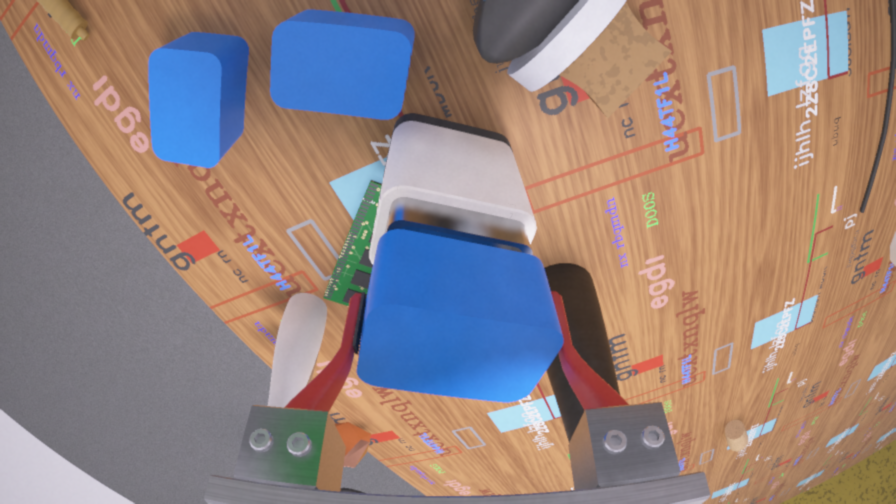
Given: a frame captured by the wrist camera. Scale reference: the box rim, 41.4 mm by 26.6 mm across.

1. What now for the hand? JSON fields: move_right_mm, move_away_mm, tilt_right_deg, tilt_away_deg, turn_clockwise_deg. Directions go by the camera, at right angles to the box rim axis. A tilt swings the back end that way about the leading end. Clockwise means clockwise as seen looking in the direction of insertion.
{"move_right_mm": 0.1, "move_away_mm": 0.0, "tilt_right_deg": 0, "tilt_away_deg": 0, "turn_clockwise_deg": 0}
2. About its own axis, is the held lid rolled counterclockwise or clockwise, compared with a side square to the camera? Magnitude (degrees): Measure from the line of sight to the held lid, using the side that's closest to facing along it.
clockwise, 17 degrees
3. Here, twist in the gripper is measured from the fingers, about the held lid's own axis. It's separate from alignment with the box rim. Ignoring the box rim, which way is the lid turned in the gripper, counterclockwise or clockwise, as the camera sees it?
It's turned clockwise in the gripper.
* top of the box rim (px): (452, 269)
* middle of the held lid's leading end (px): (453, 284)
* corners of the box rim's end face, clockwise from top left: (389, 217), (536, 246), (505, 311), (374, 289)
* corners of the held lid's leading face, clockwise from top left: (381, 224), (549, 257), (511, 331), (364, 308)
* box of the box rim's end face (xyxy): [374, 217, 536, 311]
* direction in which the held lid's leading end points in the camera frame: [-0.03, -0.62, 0.78]
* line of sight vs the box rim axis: 41 degrees
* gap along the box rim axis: 6.5 mm
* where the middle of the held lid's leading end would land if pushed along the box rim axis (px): (452, 269)
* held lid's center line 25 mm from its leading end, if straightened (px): (457, 355)
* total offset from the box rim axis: 0.1 mm
